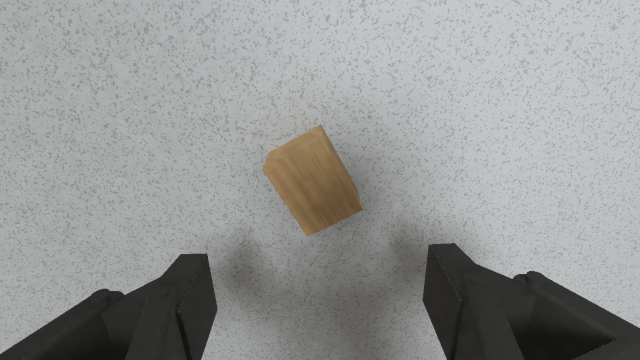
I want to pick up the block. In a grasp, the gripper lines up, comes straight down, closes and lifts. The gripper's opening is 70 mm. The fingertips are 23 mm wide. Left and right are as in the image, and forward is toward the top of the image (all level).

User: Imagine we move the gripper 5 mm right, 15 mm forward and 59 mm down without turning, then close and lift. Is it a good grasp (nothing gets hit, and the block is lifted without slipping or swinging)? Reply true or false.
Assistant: true

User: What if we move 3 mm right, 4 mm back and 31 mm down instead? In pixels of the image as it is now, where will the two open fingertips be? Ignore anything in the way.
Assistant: [240, 240] and [409, 233]
